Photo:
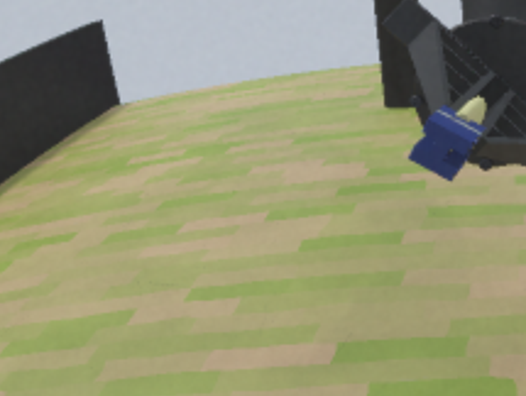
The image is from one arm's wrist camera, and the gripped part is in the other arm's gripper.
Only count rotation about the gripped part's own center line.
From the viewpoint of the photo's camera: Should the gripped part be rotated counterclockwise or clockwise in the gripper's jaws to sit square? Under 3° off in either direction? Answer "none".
clockwise

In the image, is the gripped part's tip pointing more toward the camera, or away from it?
toward

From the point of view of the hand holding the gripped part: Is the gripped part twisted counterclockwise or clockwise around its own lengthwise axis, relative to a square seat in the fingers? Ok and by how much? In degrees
clockwise, 15°
